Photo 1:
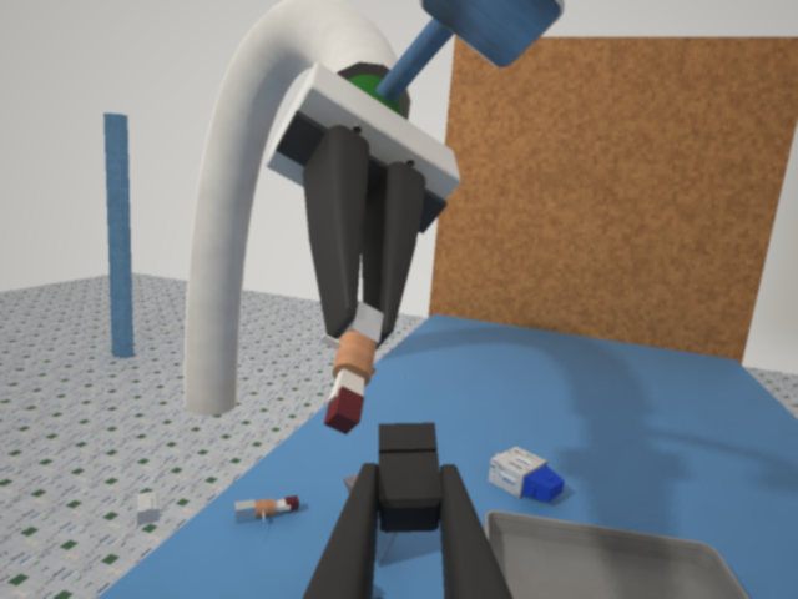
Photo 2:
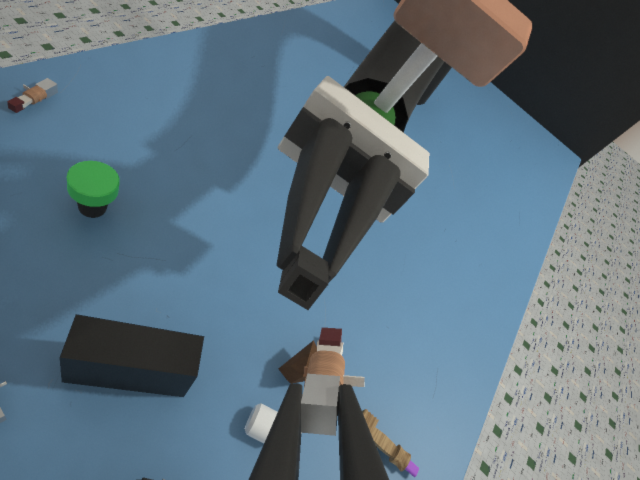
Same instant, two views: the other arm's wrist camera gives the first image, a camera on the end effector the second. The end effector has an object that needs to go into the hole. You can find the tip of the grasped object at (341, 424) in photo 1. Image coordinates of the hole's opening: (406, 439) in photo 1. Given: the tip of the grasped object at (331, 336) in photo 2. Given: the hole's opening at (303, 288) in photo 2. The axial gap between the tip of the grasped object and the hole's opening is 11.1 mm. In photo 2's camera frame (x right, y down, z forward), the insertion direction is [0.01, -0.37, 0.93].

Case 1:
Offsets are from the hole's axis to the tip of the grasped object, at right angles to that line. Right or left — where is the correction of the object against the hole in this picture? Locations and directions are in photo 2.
Left
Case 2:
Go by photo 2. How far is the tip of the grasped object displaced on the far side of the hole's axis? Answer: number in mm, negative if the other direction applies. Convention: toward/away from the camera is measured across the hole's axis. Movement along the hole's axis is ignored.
16.4
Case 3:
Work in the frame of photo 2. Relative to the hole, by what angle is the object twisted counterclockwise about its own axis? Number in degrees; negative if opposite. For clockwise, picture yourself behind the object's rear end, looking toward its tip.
34
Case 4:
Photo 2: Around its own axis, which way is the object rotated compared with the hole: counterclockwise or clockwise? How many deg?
Counterclockwise, 34°
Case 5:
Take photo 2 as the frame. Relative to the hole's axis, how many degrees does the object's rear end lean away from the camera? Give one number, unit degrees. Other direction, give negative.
-4
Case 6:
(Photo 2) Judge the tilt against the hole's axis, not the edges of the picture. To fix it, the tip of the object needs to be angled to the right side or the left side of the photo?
It needs to be angled to the left side.
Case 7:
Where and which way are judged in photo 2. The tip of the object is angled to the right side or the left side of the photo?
It is angled to the right side.
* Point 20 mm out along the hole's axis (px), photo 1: (403, 385)
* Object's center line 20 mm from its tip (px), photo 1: (351, 375)
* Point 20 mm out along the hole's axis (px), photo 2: (300, 313)
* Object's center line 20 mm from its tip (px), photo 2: (327, 363)
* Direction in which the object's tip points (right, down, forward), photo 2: [0.11, -0.30, 0.95]
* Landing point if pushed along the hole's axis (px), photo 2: (331, 322)
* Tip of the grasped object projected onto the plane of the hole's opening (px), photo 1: (339, 455)
